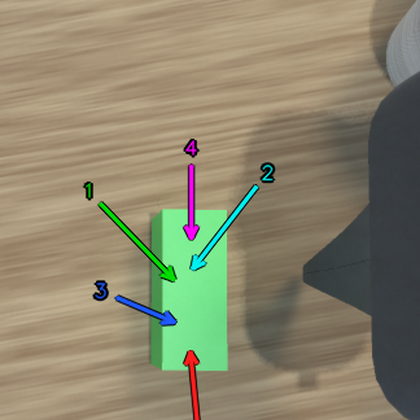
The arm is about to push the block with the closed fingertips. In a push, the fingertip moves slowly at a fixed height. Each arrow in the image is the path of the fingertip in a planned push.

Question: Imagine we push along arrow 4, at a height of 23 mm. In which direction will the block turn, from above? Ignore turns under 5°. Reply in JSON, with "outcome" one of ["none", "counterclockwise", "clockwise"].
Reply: {"outcome": "none"}
